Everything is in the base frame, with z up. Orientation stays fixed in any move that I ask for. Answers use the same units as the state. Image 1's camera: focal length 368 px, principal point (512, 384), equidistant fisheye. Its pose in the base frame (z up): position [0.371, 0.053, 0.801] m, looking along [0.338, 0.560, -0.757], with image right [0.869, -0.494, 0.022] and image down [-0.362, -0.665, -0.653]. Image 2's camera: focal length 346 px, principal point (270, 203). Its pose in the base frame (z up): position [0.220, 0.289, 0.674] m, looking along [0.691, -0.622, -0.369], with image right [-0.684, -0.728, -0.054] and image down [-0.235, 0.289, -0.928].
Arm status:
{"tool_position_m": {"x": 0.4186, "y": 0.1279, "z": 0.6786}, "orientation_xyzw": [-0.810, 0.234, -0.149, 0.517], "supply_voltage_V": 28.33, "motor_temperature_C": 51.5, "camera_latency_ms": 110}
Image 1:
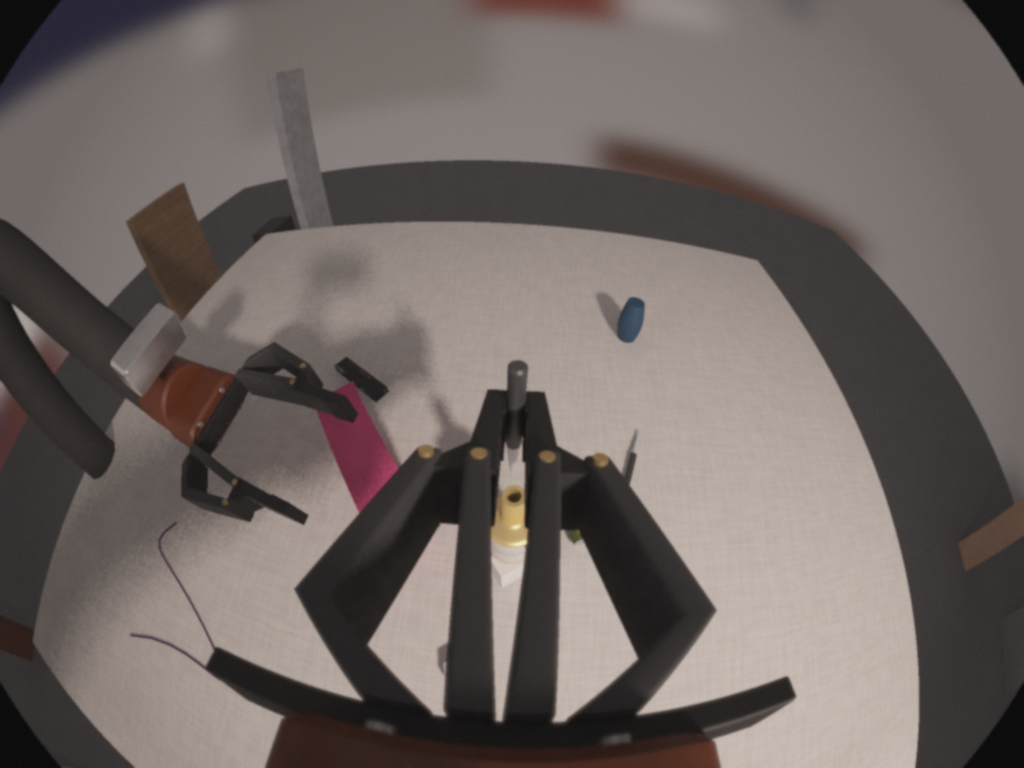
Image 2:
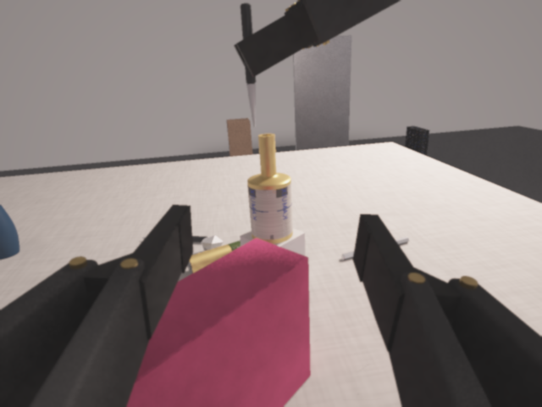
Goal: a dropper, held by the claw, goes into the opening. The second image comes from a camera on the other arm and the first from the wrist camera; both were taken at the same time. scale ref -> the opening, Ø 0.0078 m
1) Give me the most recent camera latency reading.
110 ms
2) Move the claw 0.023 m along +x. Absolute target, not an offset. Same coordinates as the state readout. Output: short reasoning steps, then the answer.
Now at {"x": 0.4186, "y": 0.1279, "z": 0.6786}
Move by {"x": 0.0230, "y": 0.0000, "z": 0.0000}
x: 0.4186 + 0.0230 = 0.4416
y: 0.1279 + 0.0000 = 0.1279
z: 0.6786 + 0.0000 = 0.6786
So: {"x": 0.4416, "y": 0.1279, "z": 0.6786}
